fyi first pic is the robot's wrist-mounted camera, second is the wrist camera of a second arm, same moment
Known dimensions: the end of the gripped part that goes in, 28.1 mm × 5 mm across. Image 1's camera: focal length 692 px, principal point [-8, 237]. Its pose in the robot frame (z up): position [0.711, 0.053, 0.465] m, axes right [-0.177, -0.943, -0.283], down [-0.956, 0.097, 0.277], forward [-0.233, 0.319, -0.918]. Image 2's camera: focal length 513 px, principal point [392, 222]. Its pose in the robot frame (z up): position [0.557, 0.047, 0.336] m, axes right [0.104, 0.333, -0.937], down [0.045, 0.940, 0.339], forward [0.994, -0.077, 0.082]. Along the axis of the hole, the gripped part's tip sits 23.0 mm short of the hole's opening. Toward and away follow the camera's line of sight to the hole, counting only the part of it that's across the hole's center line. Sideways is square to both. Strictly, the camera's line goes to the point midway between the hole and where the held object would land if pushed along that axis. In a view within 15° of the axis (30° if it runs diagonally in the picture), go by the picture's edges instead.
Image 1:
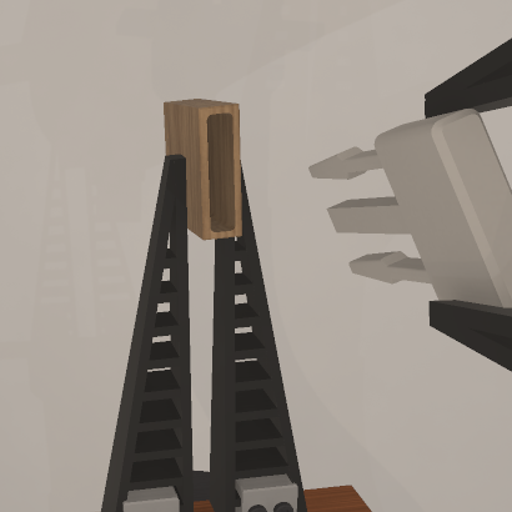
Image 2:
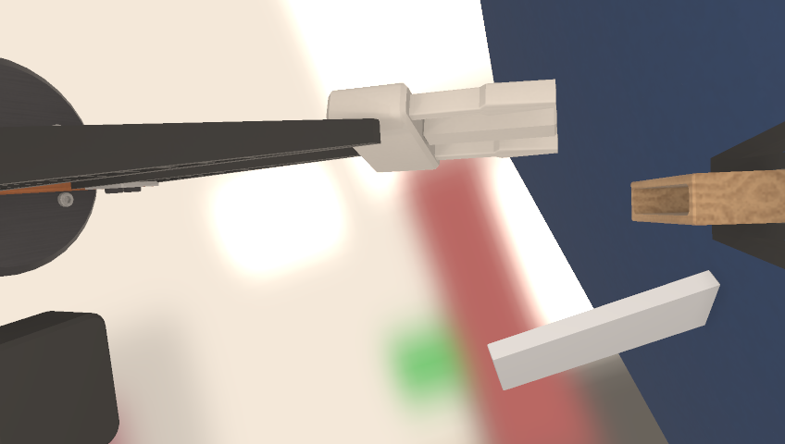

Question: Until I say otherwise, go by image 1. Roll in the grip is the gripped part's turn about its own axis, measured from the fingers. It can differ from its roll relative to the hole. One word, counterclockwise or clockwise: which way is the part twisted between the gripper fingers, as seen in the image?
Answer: counterclockwise

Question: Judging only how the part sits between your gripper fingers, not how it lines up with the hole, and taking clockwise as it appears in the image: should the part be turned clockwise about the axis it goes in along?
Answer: Yes

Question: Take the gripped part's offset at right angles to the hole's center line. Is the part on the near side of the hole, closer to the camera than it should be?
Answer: No

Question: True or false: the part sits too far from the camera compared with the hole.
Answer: True

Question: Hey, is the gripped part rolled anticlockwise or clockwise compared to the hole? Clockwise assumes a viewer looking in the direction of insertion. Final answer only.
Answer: Anticlockwise

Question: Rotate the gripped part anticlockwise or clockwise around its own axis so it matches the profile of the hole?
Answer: Clockwise

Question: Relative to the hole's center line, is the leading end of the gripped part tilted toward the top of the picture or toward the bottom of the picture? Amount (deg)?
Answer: 11.2° down

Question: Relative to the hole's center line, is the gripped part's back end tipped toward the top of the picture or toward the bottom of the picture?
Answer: Up

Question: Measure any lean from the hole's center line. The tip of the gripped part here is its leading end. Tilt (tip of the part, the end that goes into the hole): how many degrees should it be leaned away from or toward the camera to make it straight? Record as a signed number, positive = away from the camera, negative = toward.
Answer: -5.7°
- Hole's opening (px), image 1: [221, 173]
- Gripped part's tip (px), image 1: [341, 216]
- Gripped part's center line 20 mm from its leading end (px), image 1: [395, 214]
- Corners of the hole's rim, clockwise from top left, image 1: [206, 114], [232, 112], [235, 230], [210, 233]
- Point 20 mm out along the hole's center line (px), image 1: [252, 187]
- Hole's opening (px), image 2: [657, 200]
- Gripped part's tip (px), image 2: [556, 119]
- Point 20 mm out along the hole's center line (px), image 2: [565, 203]
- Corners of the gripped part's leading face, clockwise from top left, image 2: [555, 78], [557, 133], [557, 153], [555, 101]
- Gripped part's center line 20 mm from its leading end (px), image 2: [462, 127]
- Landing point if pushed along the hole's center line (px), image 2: [671, 113]
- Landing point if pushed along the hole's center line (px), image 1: [293, 197]

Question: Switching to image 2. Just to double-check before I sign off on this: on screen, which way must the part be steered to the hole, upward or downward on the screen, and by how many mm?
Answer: Downward, 18 mm

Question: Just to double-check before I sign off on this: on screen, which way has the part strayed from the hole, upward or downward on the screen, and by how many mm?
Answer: Upward, 18 mm

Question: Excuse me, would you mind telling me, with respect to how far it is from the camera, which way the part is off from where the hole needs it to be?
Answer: Too near the camera

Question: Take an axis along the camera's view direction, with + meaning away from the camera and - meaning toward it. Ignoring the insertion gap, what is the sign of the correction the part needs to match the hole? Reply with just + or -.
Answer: +
